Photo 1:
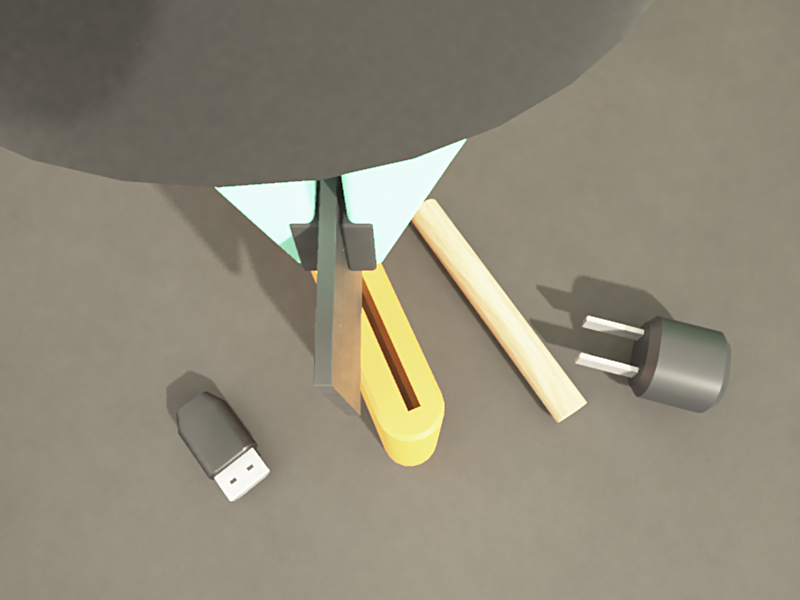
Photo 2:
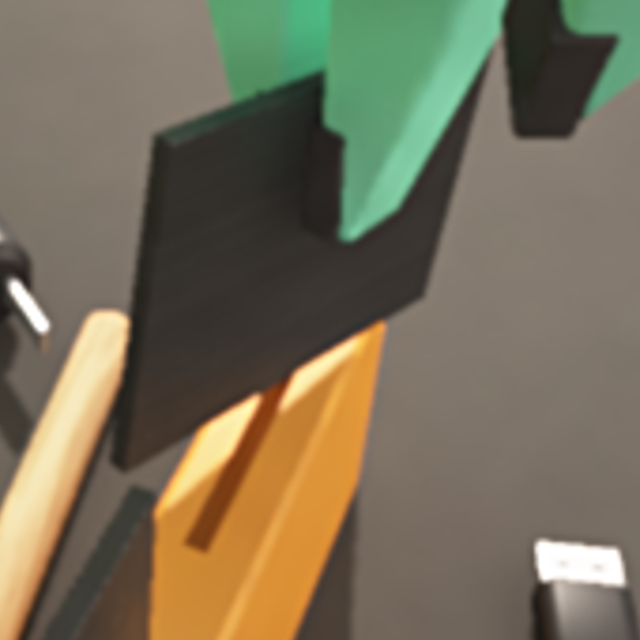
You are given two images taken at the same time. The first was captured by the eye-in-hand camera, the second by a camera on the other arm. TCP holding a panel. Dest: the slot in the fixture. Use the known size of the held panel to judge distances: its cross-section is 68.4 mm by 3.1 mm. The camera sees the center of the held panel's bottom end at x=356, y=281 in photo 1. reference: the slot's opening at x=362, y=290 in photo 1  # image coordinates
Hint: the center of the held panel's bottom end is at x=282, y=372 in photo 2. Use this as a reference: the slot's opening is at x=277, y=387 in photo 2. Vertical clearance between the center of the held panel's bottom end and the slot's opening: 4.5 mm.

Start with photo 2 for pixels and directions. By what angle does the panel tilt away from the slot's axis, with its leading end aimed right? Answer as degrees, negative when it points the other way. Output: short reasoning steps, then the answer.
Leading end at x=282, y=372
20 mm back along its center line: x=305, y=265
If it were straight, that would be at x=295, y=269
The difference has a component of 10.2 px right
At about 6.99 px/mm, that's 10.2 / 6.99 = 1.5 mm
Its top leans asin(1.5 / 20) = 4° that way, so its leading end points left
=> -4
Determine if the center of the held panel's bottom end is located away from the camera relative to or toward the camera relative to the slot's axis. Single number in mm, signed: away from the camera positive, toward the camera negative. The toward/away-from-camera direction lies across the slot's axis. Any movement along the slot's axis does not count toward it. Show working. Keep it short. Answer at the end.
Photo 2: leading end at x=282, y=372, slot at x=277, y=387
Photo 1: leading end at x=356, y=281, slot at x=362, y=290
Let g be the gap along the axis, d the offset away from photo 2's camera, and s the offset to the right in photo 2
s ≈ 0.5 mm
In photo 2 it looks 2.4 mm out along the axis: 0.73 g + 0.69 d = 2.4
In photo 1 it looks 2.5 mm out along the axis: 0.38 g - 0.83 d - 0.41 s = 2.5
Solving: g = 4.4 mm, d = -1.2 mm
=> -1.2
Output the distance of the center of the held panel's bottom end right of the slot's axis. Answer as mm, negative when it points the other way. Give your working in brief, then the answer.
Leading end at x=282, y=372, slot at x=277, y=387
Gap along the axis ≈ 4.5 mm
Pushed straight in, it lands at x=280, y=393
Its miss has a component of 3.5 px right
Scale that way ≈ 6.52 px/mm
Offset = 3.5 / 6.52 = 0.5 mm
=> 0.5
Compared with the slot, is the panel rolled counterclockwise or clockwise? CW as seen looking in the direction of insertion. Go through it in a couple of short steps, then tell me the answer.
Across its leading end, its midline runs from x=275, y=367 to x=290, y=377
Matched to the slot, that would run from x=273, y=369 to x=292, y=375
So it's rolled about 23° clockwise
=> Clockwise
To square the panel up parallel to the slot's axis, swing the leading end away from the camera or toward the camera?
Away
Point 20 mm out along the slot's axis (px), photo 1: x=356, y=258
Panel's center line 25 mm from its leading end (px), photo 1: x=345, y=247
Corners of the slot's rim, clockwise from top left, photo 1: x=310, y=188, x=322, y=184, x=421, y=406, x=408, y=412
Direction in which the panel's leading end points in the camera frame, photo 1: [0.03, 0.27, 0.96]
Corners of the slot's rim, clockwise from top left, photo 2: x=332, y=259, x=351, y=264, x=206, y=553, x=182, y=544
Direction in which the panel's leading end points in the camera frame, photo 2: [-0.14, 0.83, 0.53]
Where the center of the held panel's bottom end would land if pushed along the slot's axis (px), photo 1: x=357, y=287
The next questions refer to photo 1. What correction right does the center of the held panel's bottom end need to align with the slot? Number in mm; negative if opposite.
1.0
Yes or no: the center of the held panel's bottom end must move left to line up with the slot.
No
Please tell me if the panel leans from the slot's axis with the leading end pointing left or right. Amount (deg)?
Right, 2 deg
